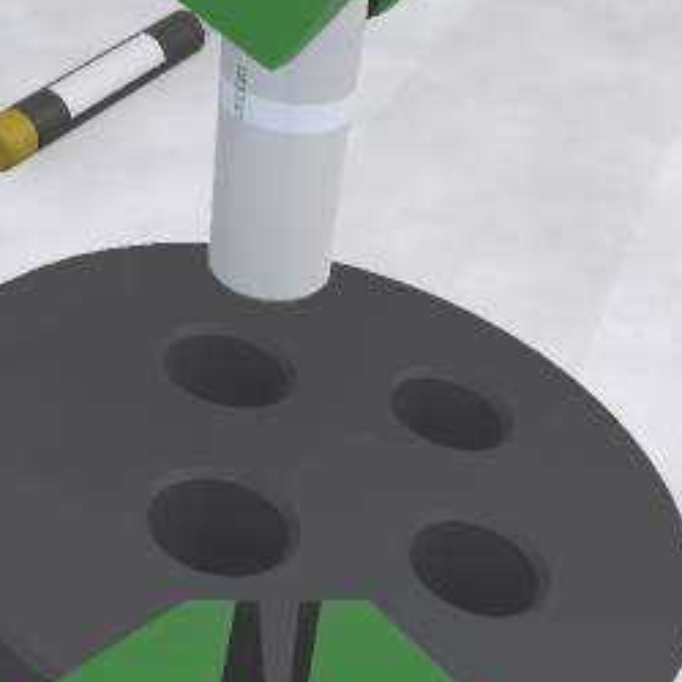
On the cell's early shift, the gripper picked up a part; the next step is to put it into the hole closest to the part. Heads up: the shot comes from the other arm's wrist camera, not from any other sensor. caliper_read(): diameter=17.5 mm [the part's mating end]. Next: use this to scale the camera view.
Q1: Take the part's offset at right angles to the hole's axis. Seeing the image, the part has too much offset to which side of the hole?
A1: The right
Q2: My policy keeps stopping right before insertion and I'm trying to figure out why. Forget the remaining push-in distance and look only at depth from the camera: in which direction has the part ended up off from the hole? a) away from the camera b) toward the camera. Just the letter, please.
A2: b
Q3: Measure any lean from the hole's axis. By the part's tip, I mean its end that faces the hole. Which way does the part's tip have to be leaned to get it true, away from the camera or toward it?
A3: Toward
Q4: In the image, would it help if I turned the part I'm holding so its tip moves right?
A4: No
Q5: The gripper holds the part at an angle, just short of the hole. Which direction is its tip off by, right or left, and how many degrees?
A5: Right, 7 degrees
